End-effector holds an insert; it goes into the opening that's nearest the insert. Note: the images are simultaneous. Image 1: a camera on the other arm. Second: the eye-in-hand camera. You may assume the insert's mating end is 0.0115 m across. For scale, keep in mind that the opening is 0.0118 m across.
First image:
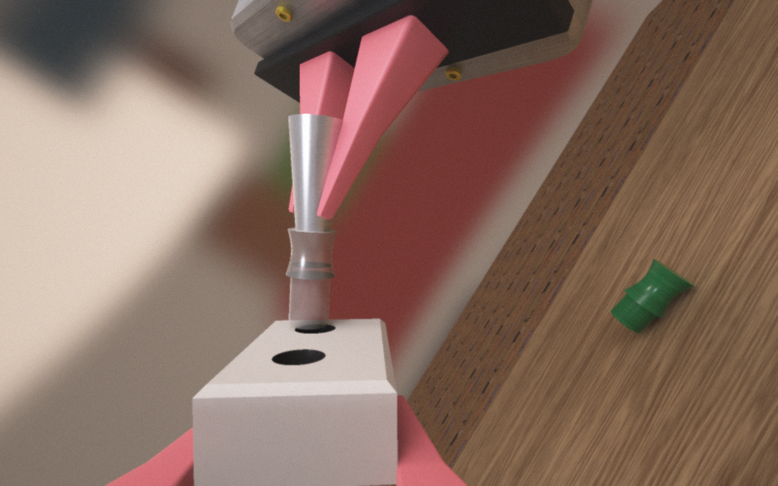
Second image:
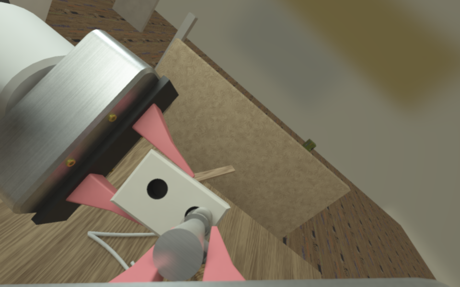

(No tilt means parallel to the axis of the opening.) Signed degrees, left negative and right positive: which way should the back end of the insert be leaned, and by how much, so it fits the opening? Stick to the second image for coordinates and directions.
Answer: +6°
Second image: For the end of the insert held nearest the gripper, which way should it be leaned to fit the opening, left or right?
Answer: right
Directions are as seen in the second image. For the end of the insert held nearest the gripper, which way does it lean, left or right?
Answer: left
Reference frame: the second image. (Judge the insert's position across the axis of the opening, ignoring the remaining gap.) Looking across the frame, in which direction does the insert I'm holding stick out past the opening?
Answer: To the right.
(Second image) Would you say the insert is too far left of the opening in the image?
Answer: No
